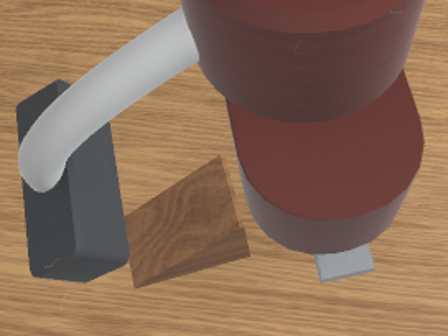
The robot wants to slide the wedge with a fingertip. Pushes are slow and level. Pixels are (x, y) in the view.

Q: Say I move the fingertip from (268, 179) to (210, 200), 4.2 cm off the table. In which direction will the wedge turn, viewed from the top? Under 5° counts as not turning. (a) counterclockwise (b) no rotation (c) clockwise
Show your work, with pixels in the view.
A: In the view, it goes mostly left.
The center of mass is at (198, 223). Projected to the push's height, it's at (190, 206).
The push's line passes through the center of mass.
Pushing left, through the center of mass, slides it with almost no turn.
Answer: b
